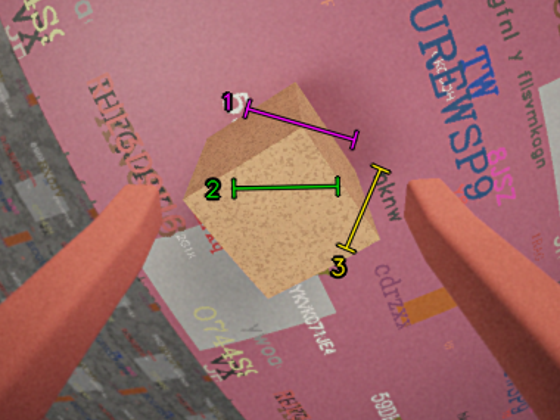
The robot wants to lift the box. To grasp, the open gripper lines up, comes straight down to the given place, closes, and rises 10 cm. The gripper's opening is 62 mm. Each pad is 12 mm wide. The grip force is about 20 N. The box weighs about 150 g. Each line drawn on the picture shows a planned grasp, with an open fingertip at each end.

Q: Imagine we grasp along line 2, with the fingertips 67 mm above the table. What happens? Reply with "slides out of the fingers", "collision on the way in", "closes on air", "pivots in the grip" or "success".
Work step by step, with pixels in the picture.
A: Open fingertips: (233, 188) and (337, 186)
Way in: a finger hits the box at (346, 198).
Answer: collision on the way in
